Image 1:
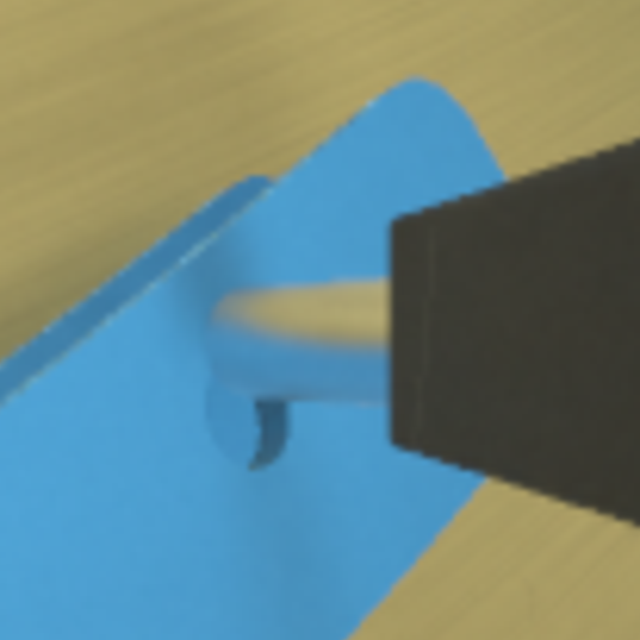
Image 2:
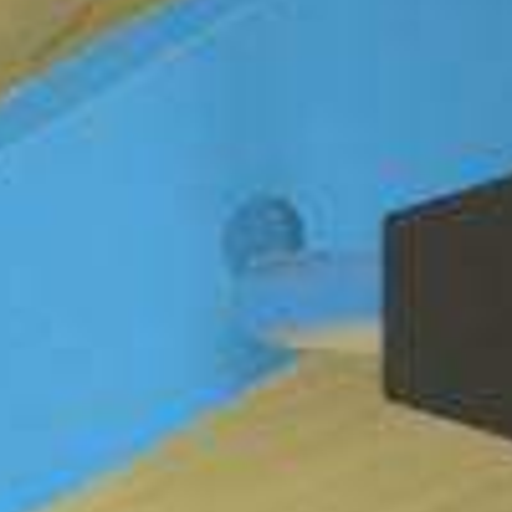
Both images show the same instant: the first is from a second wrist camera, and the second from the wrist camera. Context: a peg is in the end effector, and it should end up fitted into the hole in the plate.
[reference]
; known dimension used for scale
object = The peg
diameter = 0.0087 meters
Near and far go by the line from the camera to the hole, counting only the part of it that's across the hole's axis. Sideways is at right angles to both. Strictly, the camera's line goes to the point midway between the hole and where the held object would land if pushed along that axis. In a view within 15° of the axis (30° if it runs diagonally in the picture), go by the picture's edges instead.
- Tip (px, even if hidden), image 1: (246, 341)
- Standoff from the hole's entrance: 1 mm
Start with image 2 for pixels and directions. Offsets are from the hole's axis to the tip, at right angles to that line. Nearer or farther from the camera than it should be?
farther
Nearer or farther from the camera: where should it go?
nearer
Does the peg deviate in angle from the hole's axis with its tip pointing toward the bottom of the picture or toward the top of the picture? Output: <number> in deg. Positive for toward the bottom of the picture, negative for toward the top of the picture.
16
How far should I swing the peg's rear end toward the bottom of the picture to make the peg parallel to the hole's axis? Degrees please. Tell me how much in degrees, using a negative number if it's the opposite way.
16
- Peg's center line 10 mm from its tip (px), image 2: (319, 299)
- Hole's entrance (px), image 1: (248, 412)
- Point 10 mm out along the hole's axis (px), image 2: (305, 264)
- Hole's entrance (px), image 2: (264, 241)
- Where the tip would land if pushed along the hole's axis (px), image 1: (238, 345)
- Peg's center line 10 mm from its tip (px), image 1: (313, 342)
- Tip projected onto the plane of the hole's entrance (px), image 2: (260, 297)
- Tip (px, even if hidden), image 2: (264, 299)
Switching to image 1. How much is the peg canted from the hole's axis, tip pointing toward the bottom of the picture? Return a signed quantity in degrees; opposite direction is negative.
-12
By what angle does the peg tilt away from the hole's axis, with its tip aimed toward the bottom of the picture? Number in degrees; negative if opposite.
-12
